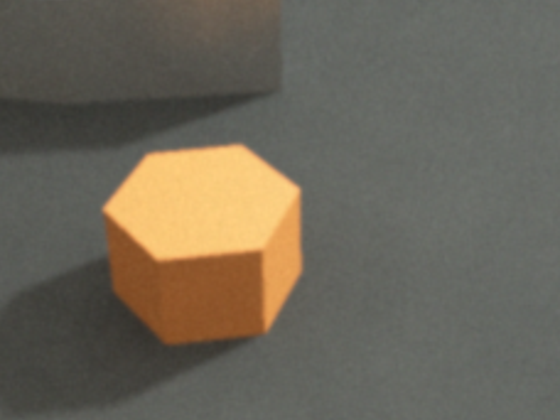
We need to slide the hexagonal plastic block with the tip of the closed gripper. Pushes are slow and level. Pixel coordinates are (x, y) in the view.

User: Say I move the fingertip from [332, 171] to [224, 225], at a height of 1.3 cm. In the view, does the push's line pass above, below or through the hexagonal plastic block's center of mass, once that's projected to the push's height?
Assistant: Through it

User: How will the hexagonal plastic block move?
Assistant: It slides along with almost no turn.
